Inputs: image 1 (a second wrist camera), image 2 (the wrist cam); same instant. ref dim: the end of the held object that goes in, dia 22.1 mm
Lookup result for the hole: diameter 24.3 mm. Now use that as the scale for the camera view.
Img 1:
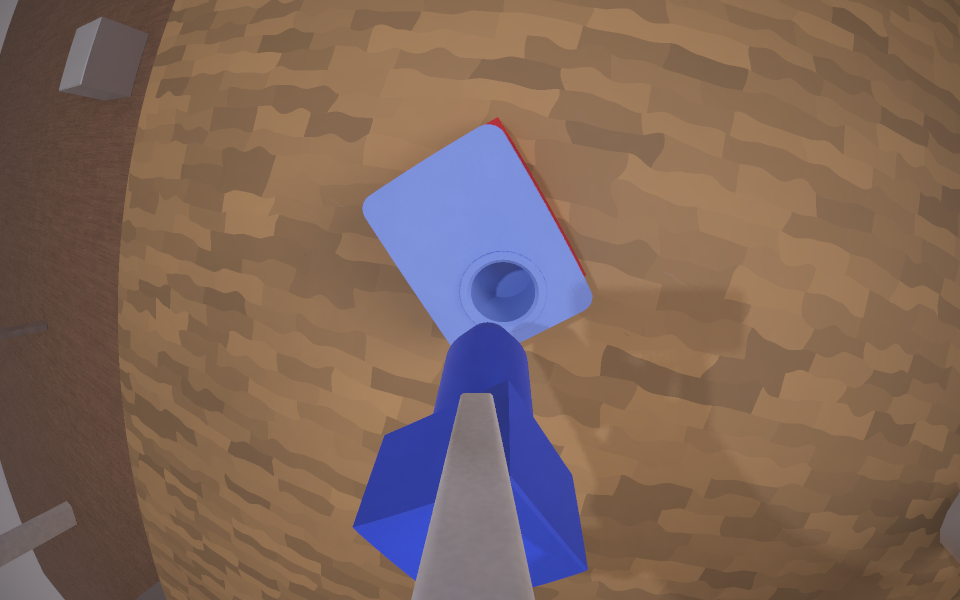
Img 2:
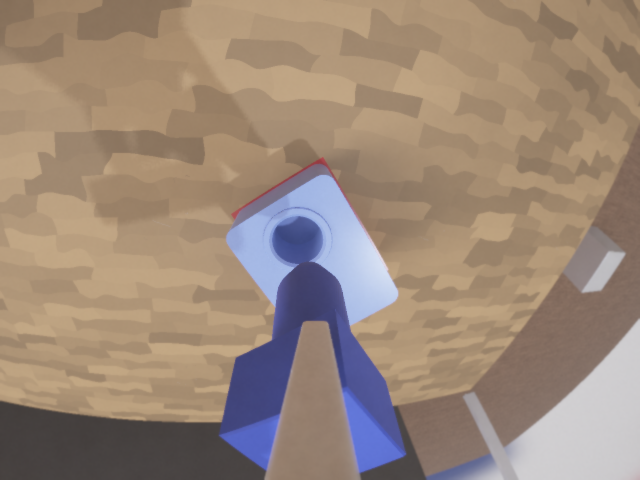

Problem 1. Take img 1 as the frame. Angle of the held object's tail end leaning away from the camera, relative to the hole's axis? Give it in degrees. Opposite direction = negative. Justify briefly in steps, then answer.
Leading end at [487, 342]
20 mm back along its center line: [485, 378]
If it were straight, that would be at [484, 379]
The difference has a component of 0.8 px nearer to the camera
At about 3.3 px/mm, that's 0.8 / 3.3 = 0.2 mm
Its tail end leans asin(0.2 / 20) = 1° that way, so its leading end points further from the camera
So: -1
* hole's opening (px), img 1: [502, 294]
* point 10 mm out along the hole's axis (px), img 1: [502, 304]
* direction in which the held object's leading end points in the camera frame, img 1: [0.04, -0.37, 0.93]
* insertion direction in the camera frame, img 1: [0.06, -0.38, 0.92]
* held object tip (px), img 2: [309, 277]
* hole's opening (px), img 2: [297, 241]
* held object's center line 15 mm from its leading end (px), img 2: [310, 298]
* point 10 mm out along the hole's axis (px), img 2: [297, 249]
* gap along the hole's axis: 37.8 mm
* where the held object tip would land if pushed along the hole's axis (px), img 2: [305, 240]
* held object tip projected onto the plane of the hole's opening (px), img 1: [492, 295]

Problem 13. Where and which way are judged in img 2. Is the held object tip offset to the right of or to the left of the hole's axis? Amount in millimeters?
3.8 mm right
